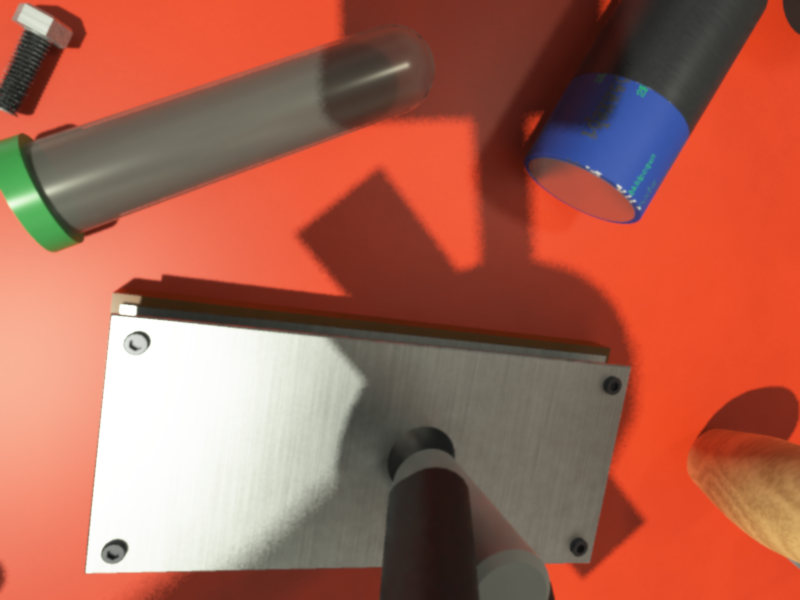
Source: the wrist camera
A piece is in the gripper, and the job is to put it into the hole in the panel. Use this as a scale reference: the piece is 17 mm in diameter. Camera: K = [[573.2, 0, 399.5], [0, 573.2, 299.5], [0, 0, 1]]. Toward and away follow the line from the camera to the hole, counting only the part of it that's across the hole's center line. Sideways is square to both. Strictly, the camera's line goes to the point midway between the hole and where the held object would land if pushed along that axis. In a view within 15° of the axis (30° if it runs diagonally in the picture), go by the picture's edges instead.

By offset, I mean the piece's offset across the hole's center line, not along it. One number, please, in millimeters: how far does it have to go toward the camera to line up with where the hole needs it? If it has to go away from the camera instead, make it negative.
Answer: +2.6 mm
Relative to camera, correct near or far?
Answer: Near
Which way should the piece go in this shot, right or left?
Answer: It should go right.
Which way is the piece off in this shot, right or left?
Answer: It's off to the left.
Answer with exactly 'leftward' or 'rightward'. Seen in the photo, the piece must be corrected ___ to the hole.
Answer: rightward
